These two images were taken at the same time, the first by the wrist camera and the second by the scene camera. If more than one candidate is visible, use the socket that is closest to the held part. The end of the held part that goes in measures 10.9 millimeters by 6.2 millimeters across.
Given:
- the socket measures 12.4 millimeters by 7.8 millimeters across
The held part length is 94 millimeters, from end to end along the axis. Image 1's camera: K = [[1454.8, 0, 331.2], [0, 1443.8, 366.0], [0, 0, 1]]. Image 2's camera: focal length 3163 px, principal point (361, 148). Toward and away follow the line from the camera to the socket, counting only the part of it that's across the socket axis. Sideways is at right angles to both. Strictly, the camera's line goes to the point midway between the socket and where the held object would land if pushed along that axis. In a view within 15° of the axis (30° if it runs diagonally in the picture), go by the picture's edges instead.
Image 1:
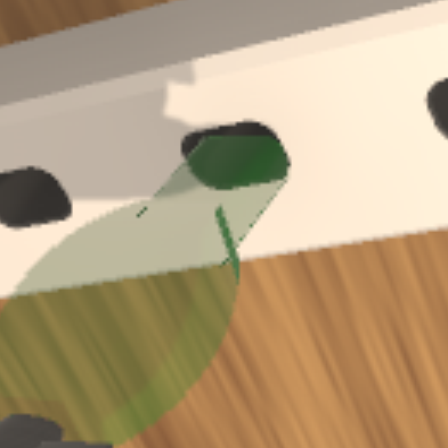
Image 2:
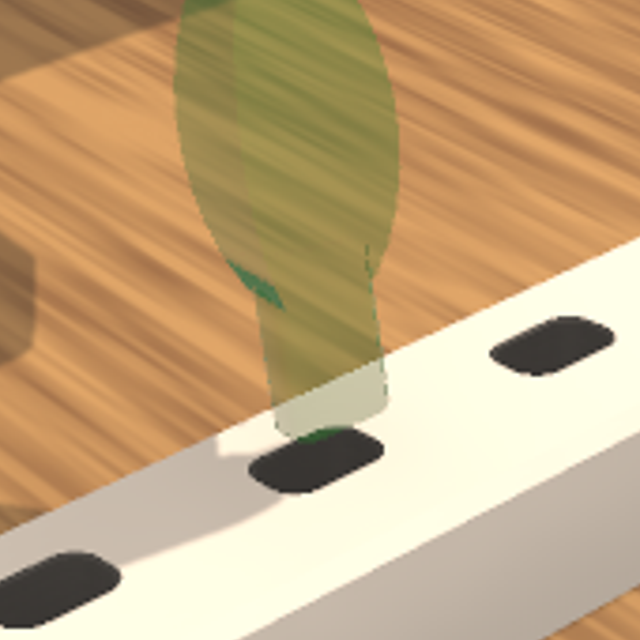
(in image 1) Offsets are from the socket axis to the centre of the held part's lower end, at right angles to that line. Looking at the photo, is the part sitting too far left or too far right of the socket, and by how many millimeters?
Too far right, 1.2 mm
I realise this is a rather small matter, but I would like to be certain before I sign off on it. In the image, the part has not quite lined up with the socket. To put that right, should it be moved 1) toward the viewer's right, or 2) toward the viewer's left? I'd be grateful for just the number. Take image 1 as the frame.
2
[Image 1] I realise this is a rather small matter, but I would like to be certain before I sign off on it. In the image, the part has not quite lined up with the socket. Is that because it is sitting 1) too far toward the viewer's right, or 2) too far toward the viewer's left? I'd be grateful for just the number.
1
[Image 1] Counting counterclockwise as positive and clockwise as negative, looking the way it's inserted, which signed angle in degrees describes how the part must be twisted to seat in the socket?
9.0°
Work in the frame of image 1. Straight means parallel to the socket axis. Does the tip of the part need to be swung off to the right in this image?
No.
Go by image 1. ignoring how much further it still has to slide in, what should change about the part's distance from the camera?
make it farther
